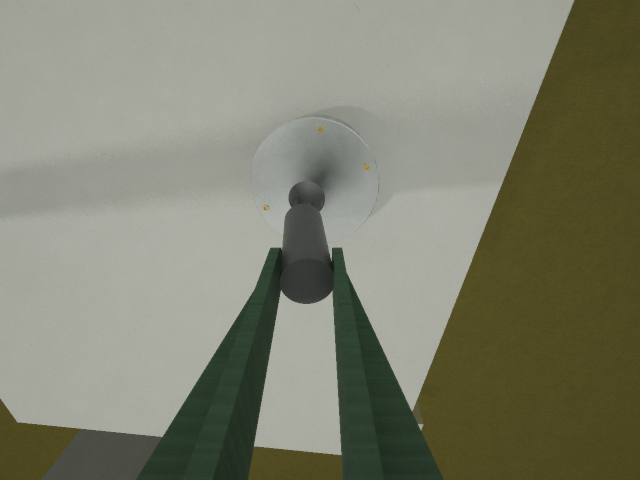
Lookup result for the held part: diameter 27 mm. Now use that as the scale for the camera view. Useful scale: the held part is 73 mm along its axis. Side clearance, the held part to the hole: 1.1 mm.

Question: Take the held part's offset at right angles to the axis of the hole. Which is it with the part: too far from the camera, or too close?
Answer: Too far from the camera, 7 mm.
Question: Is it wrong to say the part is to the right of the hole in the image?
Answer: No
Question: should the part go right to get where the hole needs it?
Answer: no
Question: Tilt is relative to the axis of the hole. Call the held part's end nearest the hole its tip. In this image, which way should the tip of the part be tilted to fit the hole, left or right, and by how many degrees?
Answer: Right, 7 degrees
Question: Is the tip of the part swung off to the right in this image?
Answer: No.
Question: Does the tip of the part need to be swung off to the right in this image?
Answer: Yes.
